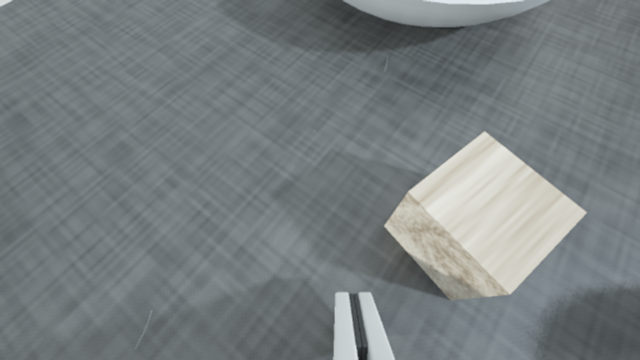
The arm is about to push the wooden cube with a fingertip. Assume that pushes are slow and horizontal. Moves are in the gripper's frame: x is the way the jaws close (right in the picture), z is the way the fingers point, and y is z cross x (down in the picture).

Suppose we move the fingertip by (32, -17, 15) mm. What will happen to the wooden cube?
It slides along with almost no turn.

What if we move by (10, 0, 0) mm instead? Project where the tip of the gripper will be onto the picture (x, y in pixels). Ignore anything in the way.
(383, 319)
